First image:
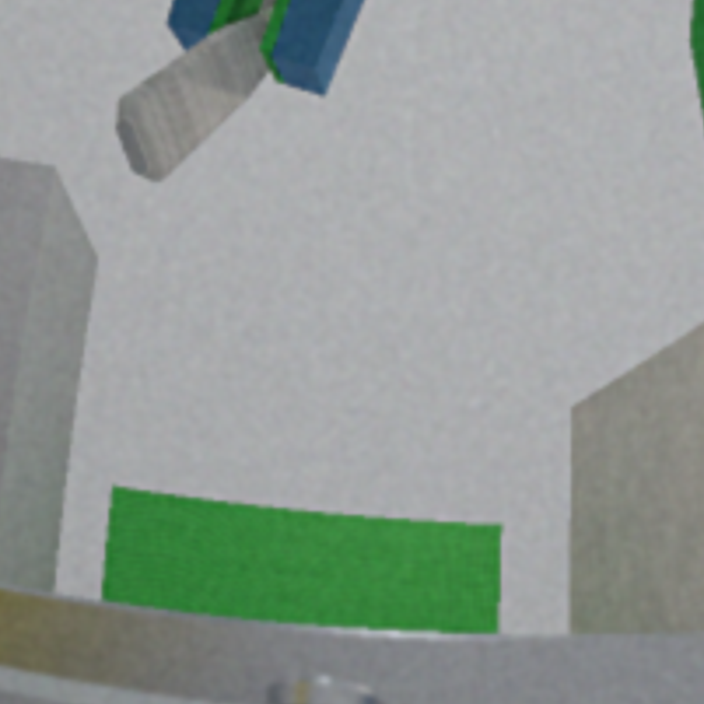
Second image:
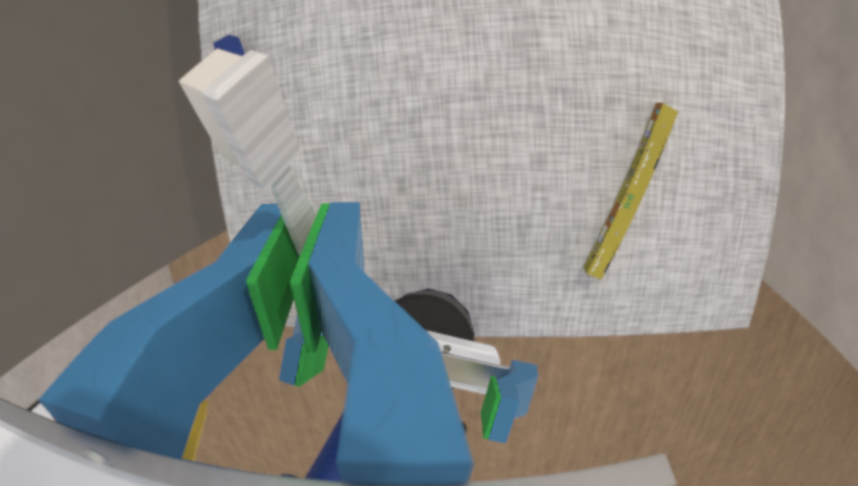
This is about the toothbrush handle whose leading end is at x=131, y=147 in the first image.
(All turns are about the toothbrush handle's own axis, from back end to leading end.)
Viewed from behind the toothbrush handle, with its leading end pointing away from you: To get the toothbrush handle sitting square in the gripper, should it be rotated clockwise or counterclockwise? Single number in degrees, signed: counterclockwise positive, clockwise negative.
+32
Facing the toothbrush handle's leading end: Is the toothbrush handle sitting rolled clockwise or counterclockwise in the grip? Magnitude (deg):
counterclockwise, 32 degrees
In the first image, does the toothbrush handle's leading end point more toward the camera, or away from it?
toward
